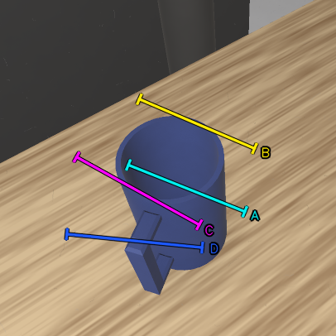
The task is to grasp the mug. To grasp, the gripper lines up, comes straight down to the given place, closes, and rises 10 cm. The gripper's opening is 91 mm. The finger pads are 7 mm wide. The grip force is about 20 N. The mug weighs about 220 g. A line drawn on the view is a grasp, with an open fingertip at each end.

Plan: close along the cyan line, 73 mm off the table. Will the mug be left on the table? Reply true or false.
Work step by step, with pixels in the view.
Open fingertips: (128, 164) and (244, 211)
Way in: clear.
The fingers overlap it by 31 mm from their tips.
Width at the pads: 69 mm
Once gripped, the pads press on it head-on.
Weight: about 220 g
Center of mass: (176, 210), 6 mm horizontally from the middle of where it's gripped
The pads can hold that.
Answer: false
